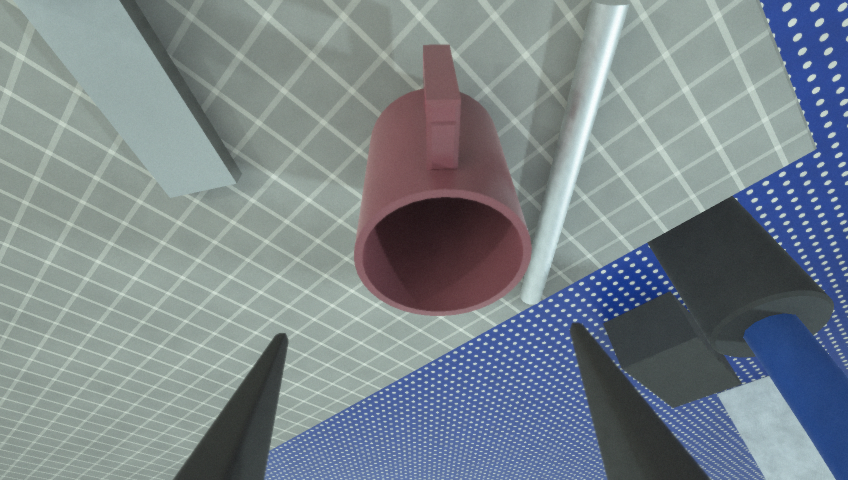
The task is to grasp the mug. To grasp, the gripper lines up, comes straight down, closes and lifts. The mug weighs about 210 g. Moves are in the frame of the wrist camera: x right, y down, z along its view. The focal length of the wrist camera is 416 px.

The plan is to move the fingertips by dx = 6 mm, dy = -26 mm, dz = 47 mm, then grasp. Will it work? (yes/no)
yes

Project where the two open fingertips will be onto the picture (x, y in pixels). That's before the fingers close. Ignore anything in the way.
(338, 247) and (544, 240)
